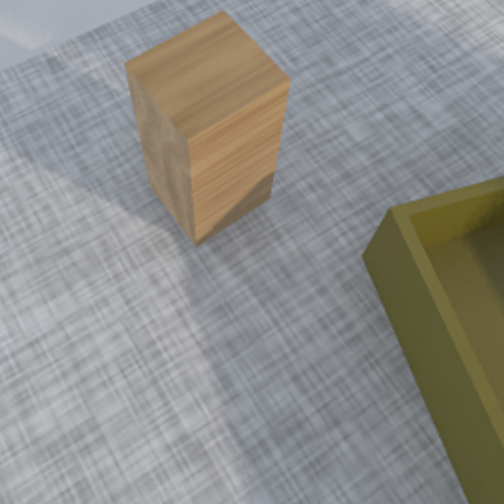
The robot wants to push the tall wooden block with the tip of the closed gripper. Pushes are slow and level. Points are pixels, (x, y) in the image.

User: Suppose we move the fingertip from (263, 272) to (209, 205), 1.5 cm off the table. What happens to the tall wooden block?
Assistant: It slides, and turns clockwise by about 25° (seen from above).
